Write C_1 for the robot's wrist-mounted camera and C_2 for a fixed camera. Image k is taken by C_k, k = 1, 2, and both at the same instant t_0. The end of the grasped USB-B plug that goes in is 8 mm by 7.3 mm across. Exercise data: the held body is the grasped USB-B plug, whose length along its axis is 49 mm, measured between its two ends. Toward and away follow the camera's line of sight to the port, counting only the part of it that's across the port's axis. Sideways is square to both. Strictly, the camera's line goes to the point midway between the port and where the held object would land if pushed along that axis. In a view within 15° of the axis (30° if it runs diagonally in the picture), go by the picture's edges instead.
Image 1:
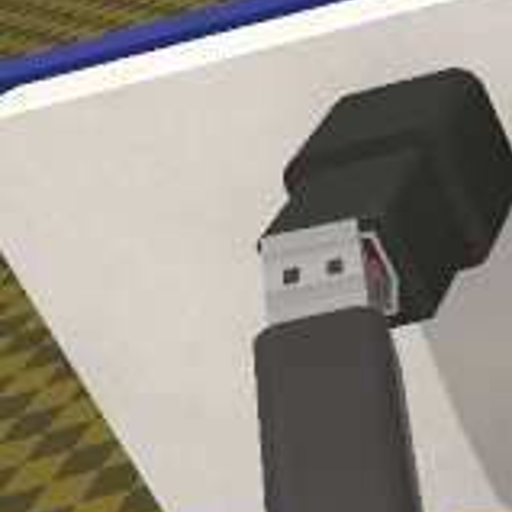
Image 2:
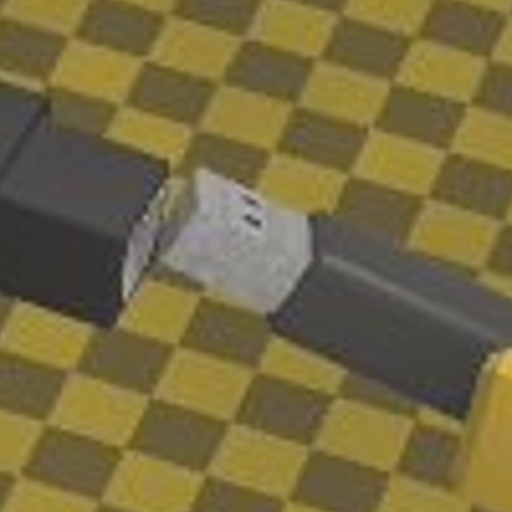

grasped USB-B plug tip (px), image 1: (317, 254)
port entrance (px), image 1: (345, 281)
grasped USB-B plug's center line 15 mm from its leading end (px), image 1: (331, 378)
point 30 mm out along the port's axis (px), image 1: (217, 486)
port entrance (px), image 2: (141, 246)
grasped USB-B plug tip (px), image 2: (178, 216)
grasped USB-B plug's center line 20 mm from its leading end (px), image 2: (368, 305)
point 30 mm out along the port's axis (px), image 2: (446, 352)
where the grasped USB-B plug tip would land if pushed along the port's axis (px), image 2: (149, 206)
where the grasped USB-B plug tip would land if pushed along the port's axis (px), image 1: (327, 238)

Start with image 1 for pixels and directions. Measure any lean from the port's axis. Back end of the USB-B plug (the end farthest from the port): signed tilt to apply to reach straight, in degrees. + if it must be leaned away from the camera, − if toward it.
-1.9°

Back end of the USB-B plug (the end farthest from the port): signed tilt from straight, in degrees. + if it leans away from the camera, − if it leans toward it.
1.9°

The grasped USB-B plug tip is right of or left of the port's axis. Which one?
left

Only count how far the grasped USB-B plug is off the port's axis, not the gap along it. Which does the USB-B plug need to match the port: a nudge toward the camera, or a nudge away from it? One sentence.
It needs a nudge away from the camera.

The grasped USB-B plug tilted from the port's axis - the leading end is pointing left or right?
left

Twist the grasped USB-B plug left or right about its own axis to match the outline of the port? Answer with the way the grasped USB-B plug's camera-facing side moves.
left

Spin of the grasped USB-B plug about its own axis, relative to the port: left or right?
right

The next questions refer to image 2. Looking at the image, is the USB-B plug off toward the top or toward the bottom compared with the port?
It's off toward the top of the image.

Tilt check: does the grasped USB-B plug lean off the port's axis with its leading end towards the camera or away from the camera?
towards
